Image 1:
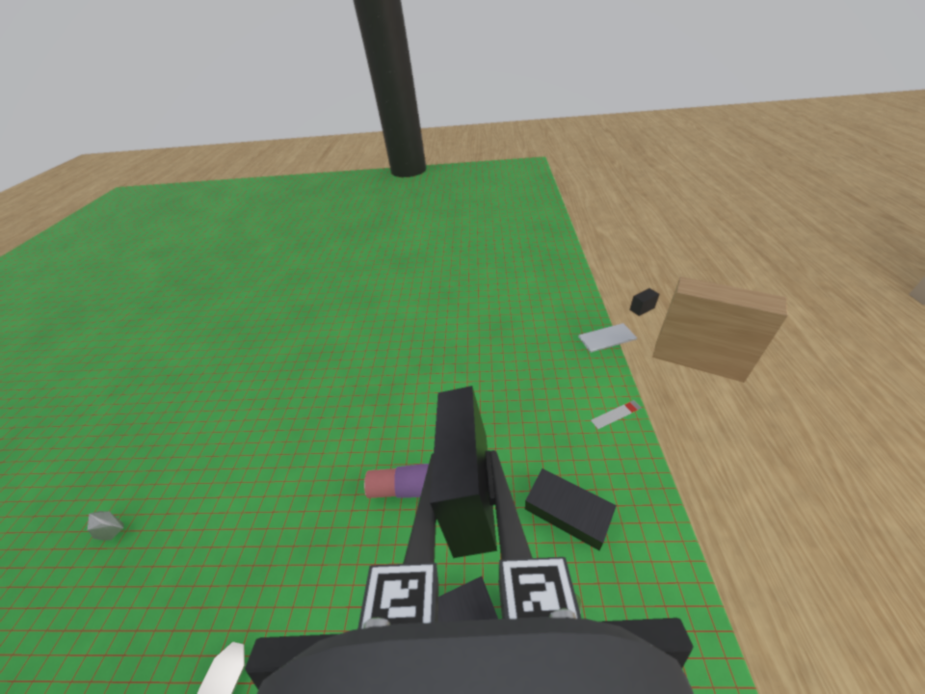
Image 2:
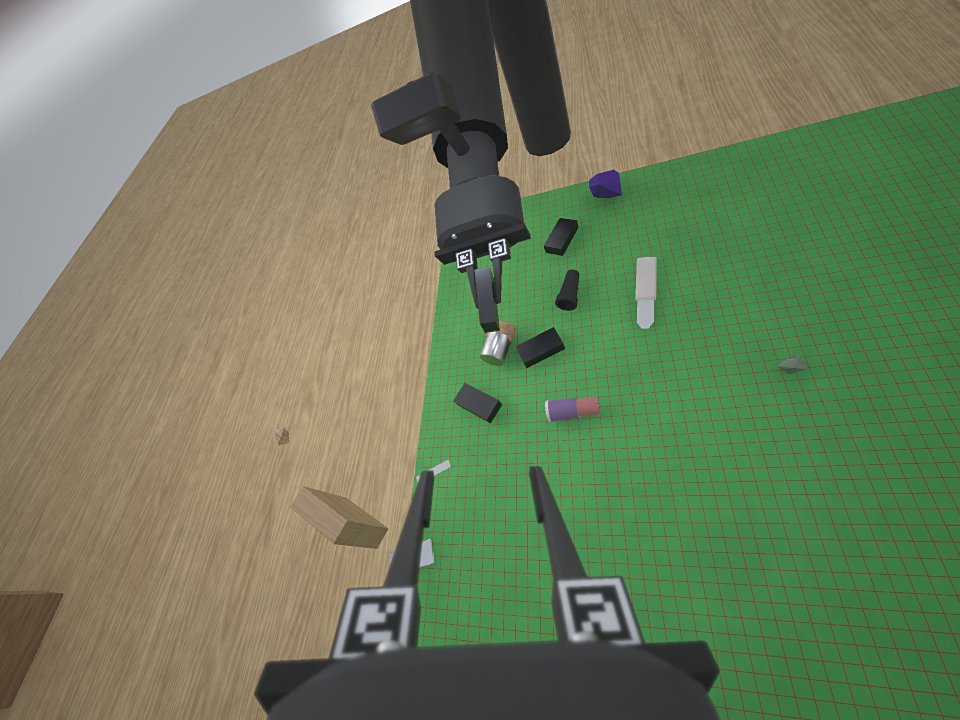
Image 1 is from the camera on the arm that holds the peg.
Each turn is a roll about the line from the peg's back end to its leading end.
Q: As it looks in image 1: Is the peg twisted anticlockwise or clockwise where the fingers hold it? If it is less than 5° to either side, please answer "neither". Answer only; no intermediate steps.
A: anticlockwise
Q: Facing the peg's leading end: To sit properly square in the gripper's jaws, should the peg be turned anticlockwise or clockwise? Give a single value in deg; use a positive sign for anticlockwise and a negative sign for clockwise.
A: 12
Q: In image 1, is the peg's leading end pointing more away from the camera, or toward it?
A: away
